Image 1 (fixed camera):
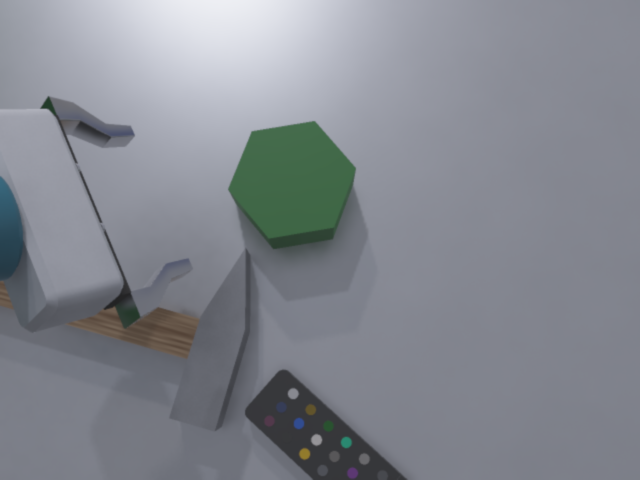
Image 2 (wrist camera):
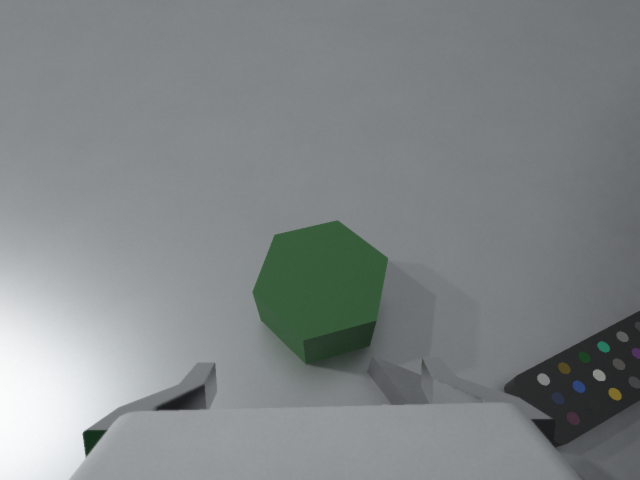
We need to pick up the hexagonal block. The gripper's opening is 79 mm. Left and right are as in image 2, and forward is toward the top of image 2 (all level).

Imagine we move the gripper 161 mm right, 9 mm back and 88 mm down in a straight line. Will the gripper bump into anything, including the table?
Yes
